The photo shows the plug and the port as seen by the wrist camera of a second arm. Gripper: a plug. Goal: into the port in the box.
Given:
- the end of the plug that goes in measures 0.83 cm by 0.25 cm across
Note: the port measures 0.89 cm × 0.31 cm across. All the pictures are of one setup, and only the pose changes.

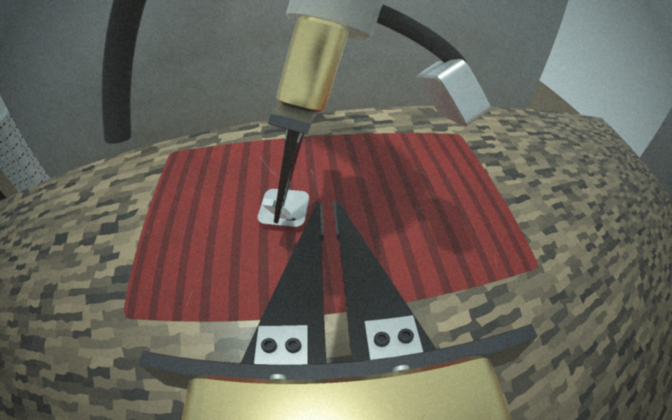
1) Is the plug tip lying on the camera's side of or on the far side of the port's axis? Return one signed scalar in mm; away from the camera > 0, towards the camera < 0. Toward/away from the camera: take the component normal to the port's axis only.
-1.2
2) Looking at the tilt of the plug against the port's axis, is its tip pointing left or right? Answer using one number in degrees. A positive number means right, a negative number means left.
19

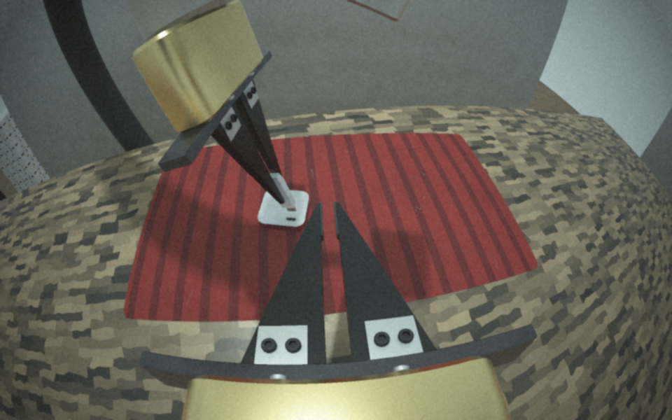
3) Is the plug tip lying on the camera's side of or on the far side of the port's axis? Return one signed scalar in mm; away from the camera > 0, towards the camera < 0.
-6.1
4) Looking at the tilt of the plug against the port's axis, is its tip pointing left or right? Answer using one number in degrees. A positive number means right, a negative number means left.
16

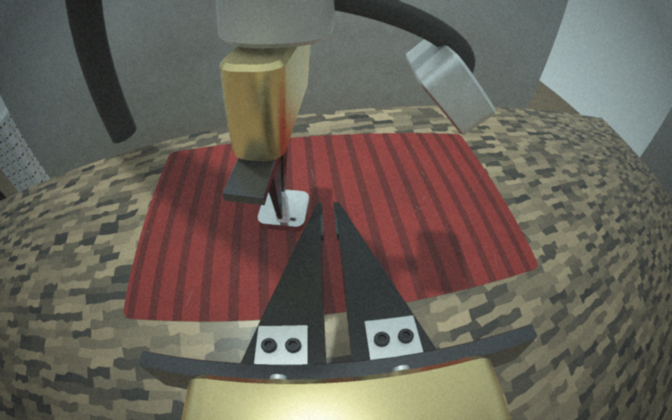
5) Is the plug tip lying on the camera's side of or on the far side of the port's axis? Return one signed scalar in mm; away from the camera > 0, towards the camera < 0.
-4.6
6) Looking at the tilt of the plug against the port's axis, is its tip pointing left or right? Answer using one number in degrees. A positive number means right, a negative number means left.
-1
